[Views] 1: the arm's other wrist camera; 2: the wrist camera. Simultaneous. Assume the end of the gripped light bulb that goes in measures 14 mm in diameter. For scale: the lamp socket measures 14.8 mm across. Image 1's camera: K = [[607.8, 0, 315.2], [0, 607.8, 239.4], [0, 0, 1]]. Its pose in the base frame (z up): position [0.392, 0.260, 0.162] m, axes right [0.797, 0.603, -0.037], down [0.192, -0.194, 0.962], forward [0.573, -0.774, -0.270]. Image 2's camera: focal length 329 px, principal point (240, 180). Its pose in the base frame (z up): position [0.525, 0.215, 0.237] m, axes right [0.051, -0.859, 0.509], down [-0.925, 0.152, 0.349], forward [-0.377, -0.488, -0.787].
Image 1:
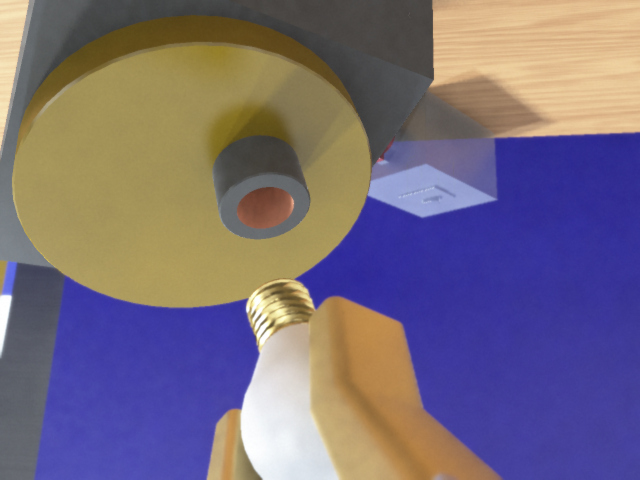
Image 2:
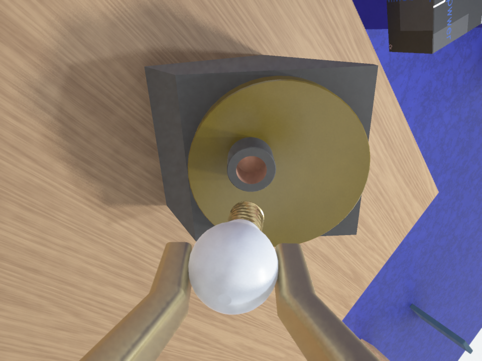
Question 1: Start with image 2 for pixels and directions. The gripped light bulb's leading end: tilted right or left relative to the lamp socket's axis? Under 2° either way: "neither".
right
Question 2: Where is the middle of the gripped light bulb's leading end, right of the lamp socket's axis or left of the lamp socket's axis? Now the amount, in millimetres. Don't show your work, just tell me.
3 mm left
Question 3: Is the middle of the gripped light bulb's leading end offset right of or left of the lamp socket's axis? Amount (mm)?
3 mm left
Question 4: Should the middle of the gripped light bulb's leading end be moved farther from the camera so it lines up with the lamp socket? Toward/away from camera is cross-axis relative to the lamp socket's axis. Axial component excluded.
no
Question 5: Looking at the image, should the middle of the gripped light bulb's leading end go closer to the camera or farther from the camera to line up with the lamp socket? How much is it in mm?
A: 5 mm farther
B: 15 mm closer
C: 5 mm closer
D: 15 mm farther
C
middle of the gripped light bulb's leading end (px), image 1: (277, 300)
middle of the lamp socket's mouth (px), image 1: (265, 208)
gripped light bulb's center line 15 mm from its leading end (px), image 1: (296, 352)
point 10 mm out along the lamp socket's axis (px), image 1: (272, 236)
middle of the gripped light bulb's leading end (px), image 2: (247, 215)
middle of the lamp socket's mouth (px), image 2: (251, 170)
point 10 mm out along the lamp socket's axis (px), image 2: (252, 179)
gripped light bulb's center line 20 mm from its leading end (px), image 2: (239, 245)
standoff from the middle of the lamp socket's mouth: 33 mm
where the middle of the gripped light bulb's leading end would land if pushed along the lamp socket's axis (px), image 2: (245, 180)
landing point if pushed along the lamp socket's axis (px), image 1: (252, 195)
